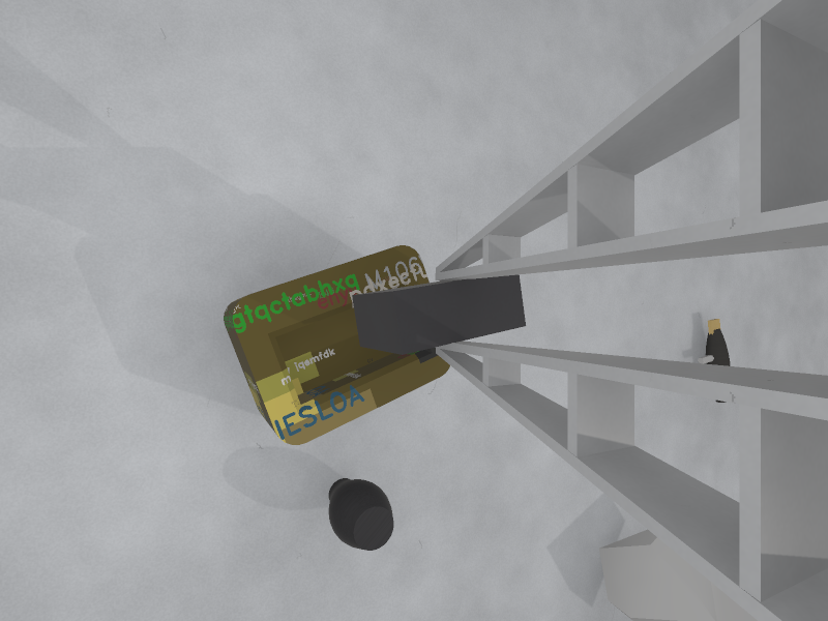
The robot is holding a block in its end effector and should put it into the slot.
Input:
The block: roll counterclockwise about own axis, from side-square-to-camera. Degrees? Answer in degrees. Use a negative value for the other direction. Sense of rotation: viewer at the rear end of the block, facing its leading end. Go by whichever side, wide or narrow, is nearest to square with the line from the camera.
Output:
9.1
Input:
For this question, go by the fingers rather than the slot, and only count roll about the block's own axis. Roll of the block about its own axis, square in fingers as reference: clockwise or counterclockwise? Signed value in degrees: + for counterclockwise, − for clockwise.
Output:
9.5
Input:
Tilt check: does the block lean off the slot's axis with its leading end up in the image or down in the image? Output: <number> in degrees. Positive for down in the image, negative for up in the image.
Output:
-0.8
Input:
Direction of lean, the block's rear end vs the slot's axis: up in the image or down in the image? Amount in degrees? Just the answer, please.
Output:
0.8° down
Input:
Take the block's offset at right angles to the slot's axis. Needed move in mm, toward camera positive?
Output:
15 mm
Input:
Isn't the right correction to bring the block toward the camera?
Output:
Yes
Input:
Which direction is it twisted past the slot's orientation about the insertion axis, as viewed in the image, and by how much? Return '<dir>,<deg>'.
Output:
clockwise,10.4
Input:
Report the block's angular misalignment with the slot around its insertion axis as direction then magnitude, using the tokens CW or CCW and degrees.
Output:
CW 10.4
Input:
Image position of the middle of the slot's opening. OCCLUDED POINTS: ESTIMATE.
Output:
(356, 344)
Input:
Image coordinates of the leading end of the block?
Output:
(413, 310)
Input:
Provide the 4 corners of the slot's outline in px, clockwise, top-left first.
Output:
(276, 337), (405, 288), (425, 349), (302, 405)
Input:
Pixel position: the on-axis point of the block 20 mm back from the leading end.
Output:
(444, 310)
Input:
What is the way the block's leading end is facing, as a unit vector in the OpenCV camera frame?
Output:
[-0.45, 0.00, 0.89]
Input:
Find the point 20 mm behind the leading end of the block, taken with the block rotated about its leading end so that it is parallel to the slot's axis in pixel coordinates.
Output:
(443, 309)
